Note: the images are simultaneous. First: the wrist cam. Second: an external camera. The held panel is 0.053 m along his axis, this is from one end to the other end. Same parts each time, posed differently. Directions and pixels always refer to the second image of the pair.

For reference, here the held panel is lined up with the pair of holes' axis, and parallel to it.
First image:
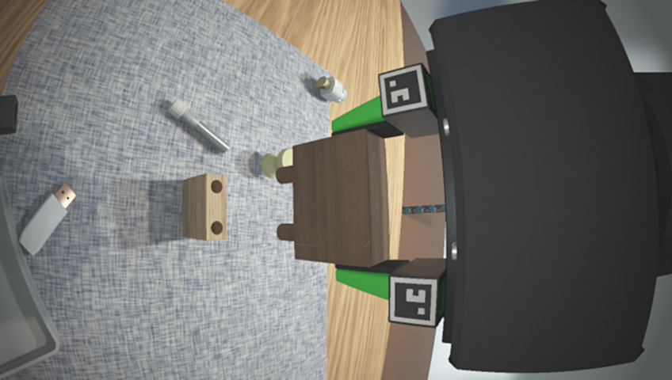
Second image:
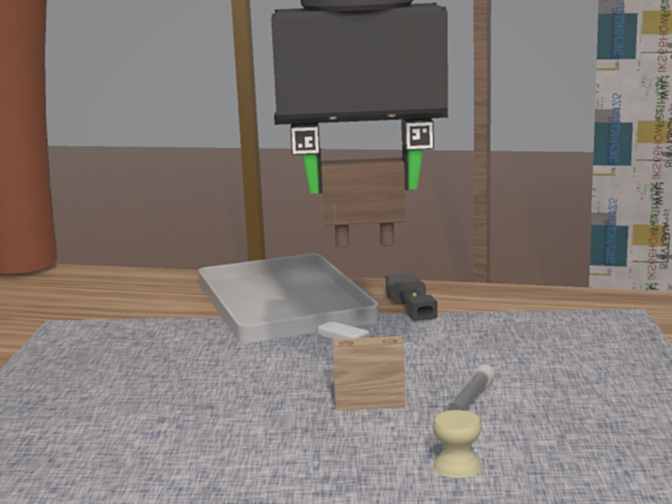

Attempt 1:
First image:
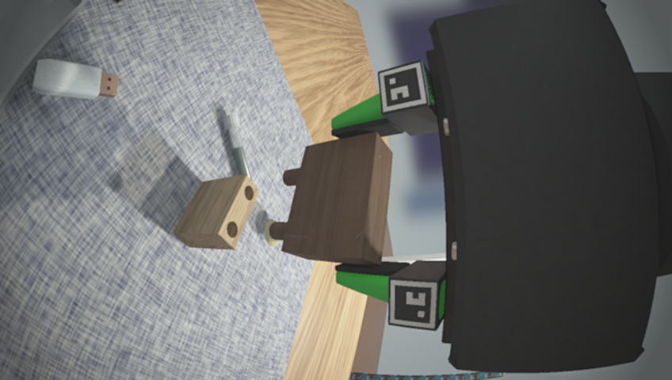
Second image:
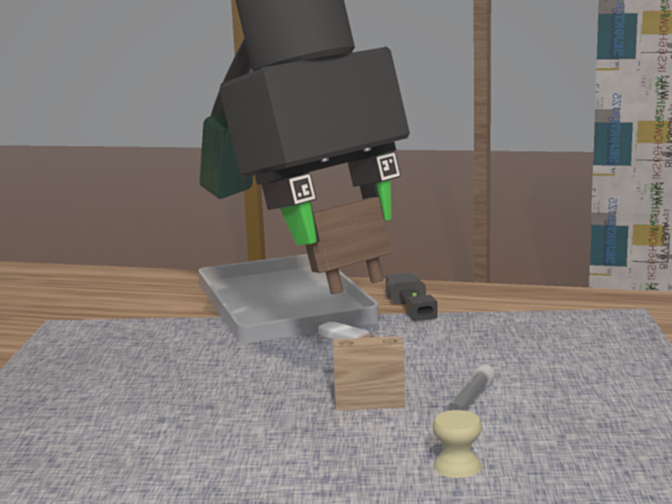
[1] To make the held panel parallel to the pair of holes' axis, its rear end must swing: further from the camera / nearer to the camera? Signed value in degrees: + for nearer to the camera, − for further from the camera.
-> 10

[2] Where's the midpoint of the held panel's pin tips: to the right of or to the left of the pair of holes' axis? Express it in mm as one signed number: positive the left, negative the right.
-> 5.6
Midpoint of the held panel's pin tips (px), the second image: [357, 287]
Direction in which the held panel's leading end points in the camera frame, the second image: [0.23, 0.97, 0.10]

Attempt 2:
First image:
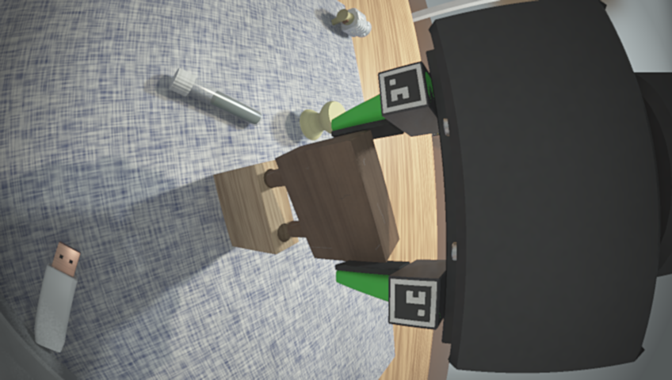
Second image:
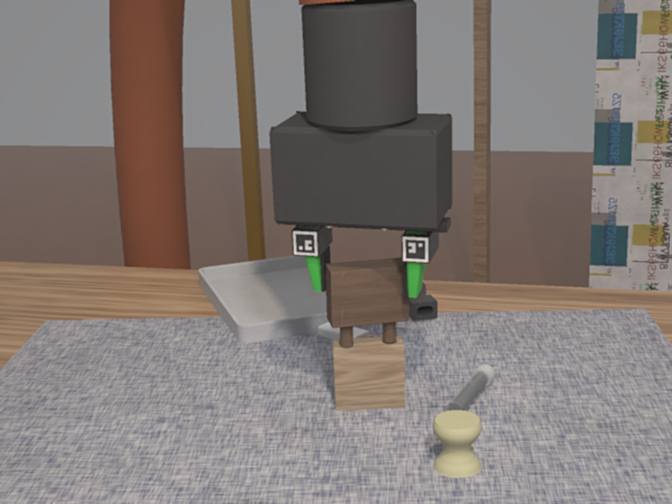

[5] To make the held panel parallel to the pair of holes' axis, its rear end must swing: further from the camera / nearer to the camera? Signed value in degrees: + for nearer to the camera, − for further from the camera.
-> -2

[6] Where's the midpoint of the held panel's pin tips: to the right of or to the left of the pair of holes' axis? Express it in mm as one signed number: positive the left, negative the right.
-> 0.0
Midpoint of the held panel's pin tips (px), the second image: [368, 343]
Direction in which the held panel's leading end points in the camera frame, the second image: [0.02, 0.95, 0.31]

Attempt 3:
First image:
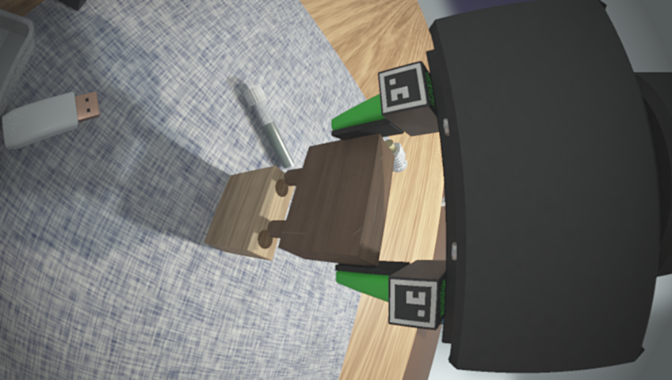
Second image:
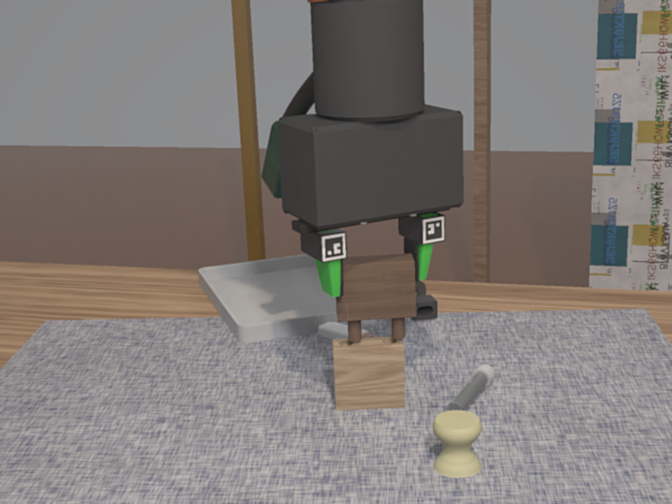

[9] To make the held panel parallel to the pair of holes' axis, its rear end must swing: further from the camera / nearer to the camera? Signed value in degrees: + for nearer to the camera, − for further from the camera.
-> 0

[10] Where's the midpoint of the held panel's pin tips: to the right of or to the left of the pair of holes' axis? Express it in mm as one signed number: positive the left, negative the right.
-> -5.8
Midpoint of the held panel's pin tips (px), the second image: [376, 338]
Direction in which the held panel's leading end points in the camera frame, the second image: [0.05, 0.96, 0.28]

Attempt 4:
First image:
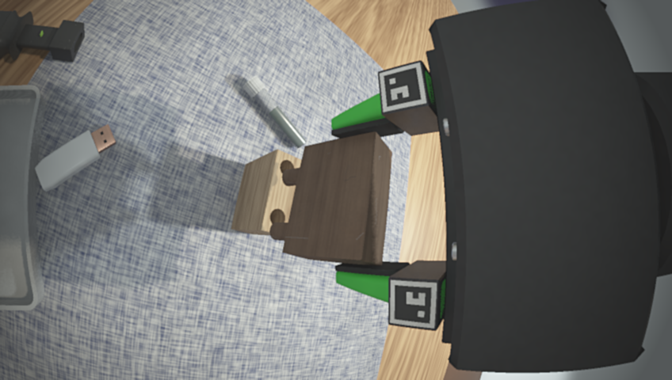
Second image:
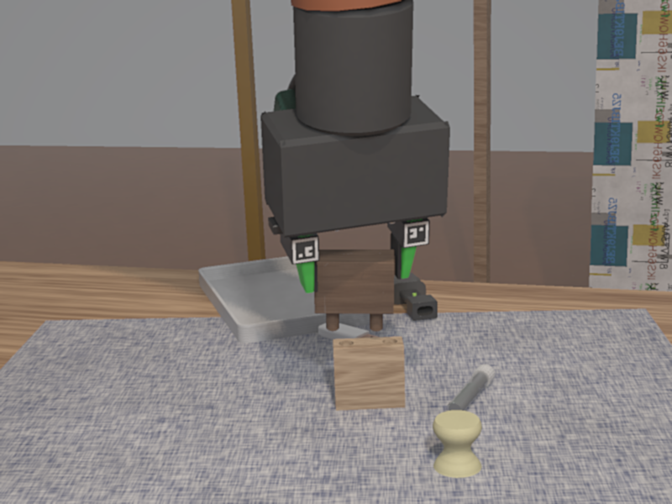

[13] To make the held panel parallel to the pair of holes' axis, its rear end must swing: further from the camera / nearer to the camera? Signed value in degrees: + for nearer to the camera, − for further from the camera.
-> -12

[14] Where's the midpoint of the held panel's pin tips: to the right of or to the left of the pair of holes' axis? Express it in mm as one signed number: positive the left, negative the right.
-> 8.4
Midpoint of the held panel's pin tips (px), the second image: [354, 328]
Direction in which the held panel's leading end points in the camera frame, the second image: [0.01, 0.88, 0.47]
